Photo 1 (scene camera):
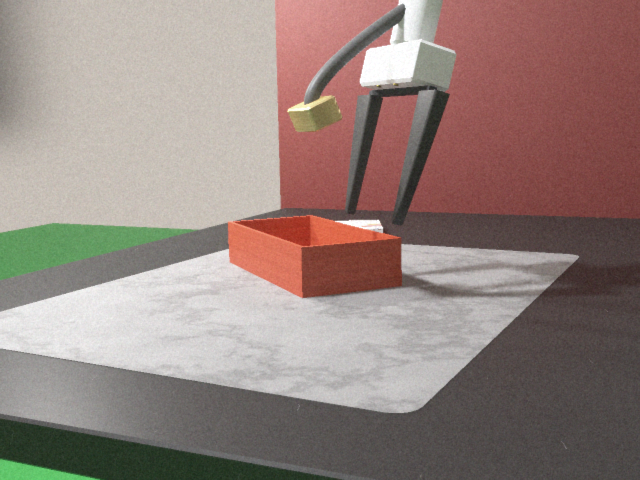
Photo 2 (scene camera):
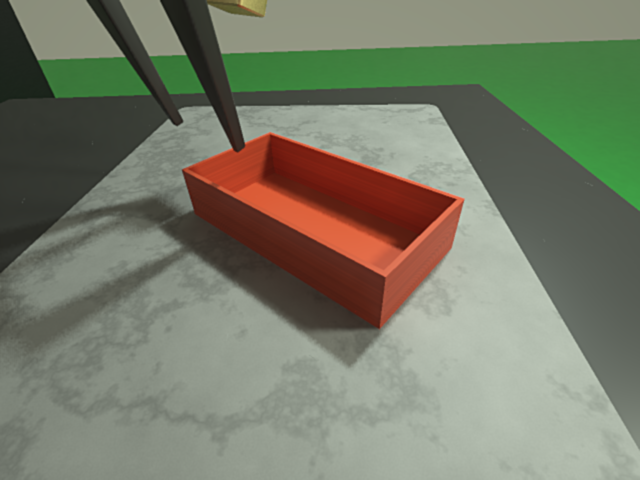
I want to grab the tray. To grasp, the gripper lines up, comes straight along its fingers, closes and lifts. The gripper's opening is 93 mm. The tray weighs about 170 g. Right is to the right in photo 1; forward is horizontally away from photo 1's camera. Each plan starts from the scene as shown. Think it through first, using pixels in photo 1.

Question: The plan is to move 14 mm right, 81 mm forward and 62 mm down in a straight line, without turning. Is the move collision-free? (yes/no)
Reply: Path of the gripper's tip: (371, 219) to (380, 265)
Height above the table: 71 mm to 9 mm
After 48 mm, a finger hits the tray at (358, 228).
Answer: no

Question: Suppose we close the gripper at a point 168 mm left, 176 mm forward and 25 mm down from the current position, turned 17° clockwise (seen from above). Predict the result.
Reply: Open fingertips: (224, 218) and (224, 228)
Their height above the table: 46 mm
Way in: clear.
The fingers overlap it by 5 mm from their tips.
They only catch its edge, so the first finger pushes it aside.
Answer: A finger catches its edge, and pushes it aside.

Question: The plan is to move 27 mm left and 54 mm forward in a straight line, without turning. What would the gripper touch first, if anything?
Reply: Path of the gripper's tip: (371, 219) to (343, 213)
Height above the table: 71 mm to 71 mm
Nothing is in the way.
Answer: Nothing

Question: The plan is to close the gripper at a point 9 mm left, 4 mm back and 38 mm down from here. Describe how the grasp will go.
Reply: Open fingertips: (342, 250) and (385, 265)
Their height above the table: 33 mm
Way in: clear.
The fingers overlap it by 17 mm from their tips.
Width at the pads: 3 mm
Once gripped, the pads press on it head-on.
Weight: about 170 g
Center of mass: (307, 258)
The pads can hold that.
Answer: It's held firmly, and lifts cleanly.

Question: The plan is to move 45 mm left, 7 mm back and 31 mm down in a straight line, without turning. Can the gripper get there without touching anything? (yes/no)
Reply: Path of the gripper's tip: (371, 219) to (326, 252)
Height above the table: 71 mm to 40 mm
Nothing is in the way.
Answer: yes
